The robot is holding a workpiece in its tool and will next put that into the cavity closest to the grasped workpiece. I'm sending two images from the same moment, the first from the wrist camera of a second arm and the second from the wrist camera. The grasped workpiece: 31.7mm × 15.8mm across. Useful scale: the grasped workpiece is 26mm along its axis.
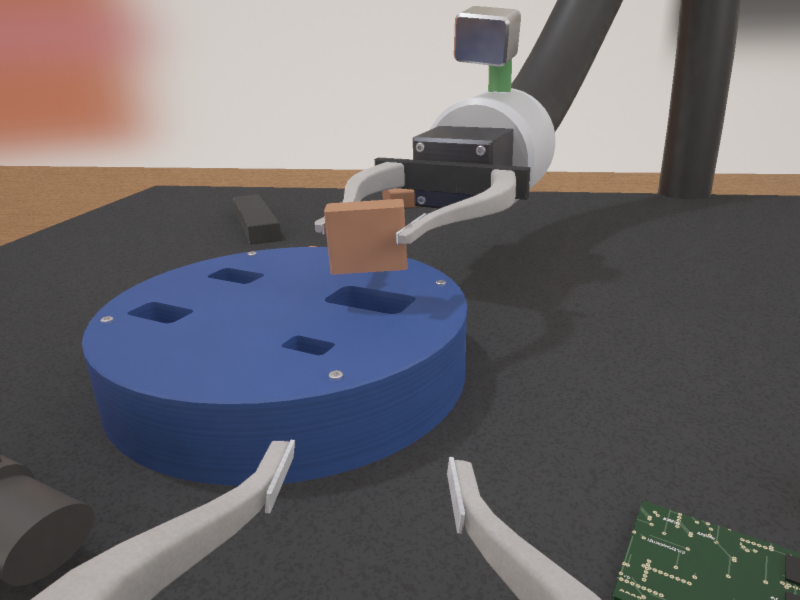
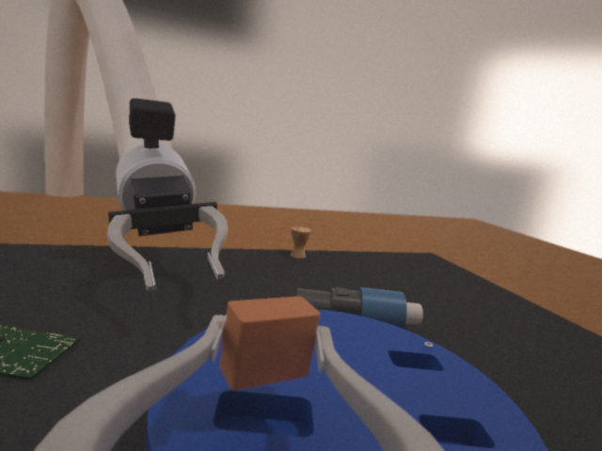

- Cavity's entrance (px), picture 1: [369, 299]
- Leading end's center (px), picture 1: [369, 266]
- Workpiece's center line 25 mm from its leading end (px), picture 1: [364, 207]
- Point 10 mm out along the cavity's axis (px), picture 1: [369, 277]
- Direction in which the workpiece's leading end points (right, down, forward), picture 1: [0.06, 0.93, 0.37]
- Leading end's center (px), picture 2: [264, 370]
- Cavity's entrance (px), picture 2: [264, 412]
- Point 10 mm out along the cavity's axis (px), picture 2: [267, 389]
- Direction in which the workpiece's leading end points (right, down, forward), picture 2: [-0.16, 0.96, 0.22]
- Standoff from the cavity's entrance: 16 mm
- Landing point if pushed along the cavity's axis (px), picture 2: [260, 407]
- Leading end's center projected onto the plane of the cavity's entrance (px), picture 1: [370, 301]

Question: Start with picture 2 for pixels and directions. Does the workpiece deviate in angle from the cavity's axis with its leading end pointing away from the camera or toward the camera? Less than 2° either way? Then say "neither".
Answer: neither

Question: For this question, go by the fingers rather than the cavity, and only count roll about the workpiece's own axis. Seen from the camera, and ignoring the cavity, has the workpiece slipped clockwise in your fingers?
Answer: No

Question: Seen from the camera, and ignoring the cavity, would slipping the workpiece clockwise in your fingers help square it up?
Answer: Yes

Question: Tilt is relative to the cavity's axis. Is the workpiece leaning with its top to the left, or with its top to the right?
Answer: Top to the right

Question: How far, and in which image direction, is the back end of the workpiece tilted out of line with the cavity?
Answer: 3° to the right

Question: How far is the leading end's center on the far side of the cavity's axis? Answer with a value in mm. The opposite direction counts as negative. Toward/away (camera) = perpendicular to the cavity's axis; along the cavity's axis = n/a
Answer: 3

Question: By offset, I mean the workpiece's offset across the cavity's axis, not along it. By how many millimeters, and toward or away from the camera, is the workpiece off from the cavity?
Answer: 3 mm away from the camera.

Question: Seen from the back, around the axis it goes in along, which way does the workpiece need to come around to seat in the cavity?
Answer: Clockwise

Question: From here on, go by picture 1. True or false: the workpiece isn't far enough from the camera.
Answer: True

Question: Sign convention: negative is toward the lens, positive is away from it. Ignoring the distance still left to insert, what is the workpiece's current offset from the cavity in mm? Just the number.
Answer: -3
